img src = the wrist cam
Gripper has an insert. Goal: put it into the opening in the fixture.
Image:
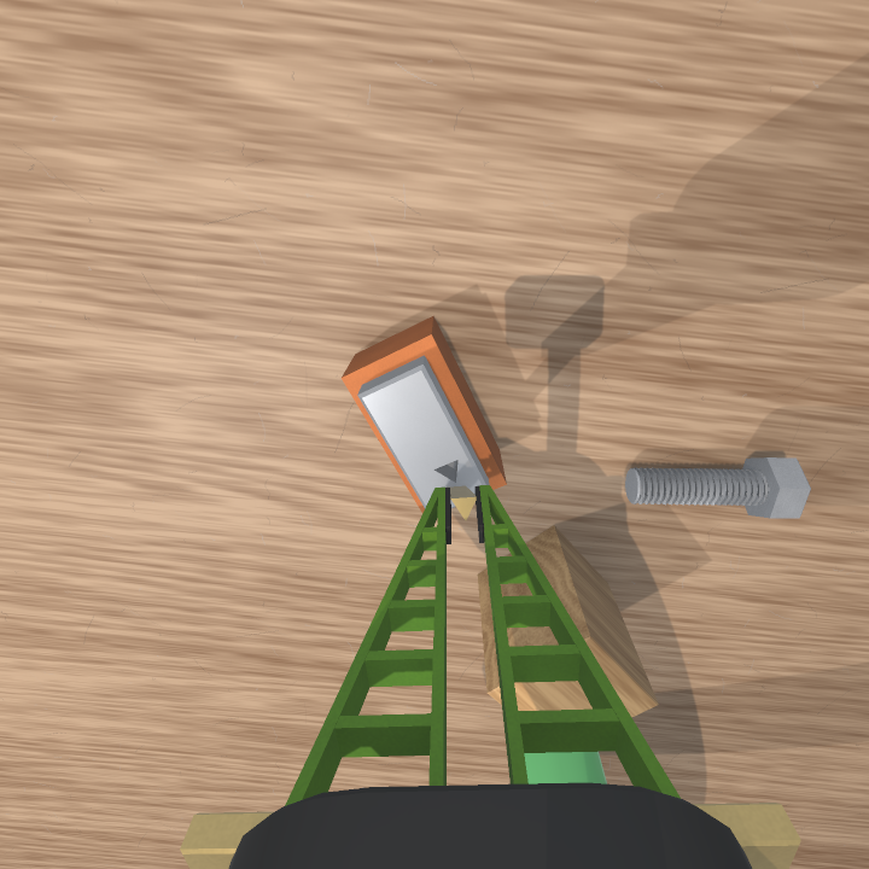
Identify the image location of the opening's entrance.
(449, 470)

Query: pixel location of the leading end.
(455, 492)

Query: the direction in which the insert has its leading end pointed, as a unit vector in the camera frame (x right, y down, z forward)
[-0.04, 0.03, 1.00]

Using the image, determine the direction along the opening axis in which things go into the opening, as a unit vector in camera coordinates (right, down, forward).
[0.02, -0.42, 0.91]

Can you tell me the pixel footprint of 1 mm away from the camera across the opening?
1.9

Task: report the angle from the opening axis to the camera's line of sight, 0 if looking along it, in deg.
30 degrees

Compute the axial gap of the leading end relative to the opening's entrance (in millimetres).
2 mm

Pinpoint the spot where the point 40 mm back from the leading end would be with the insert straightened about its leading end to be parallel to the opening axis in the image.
(456, 549)

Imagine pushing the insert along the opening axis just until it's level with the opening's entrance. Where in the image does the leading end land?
(455, 490)

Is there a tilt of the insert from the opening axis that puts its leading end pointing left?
yes

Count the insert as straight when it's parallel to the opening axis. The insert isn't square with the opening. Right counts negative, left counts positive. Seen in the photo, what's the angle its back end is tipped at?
-4°

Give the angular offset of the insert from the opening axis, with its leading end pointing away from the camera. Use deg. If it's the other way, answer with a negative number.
+27

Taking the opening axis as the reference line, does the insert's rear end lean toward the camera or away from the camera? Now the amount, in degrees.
toward, 27 degrees

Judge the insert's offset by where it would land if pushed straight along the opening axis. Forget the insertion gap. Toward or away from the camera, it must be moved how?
Toward the camera

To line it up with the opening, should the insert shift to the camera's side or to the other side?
the camera's side

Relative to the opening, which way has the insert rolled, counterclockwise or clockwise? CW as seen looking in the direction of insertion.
clockwise

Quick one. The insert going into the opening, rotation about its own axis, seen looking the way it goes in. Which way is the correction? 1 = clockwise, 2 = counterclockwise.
2

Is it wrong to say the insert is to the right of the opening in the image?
No

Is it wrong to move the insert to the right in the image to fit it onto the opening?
Yes
